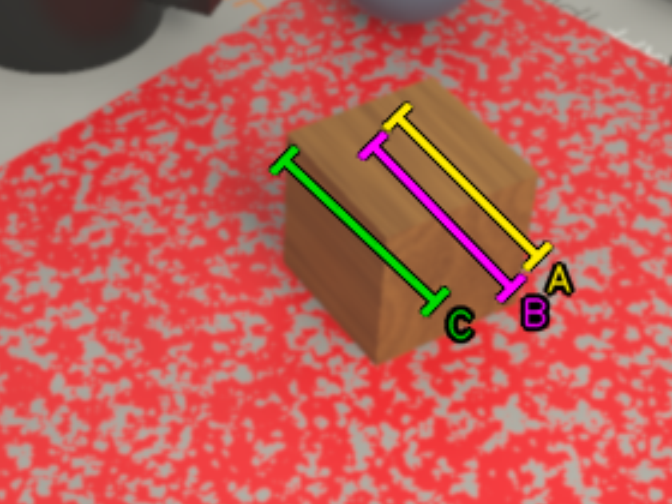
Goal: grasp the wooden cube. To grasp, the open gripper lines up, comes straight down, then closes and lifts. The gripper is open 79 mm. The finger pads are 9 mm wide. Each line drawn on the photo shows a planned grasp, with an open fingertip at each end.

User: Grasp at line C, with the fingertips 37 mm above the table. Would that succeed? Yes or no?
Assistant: Yes
